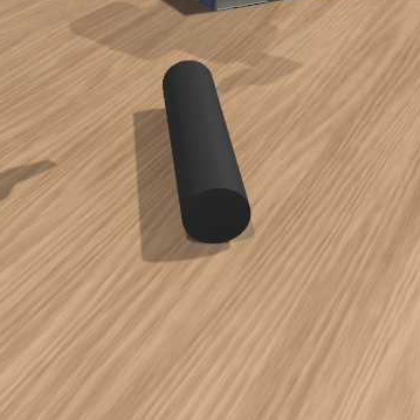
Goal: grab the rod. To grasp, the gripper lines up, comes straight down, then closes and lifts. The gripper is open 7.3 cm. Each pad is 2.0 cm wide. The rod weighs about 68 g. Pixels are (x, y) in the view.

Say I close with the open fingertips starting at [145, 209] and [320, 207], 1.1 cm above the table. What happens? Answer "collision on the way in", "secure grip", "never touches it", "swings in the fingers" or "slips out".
secure grip
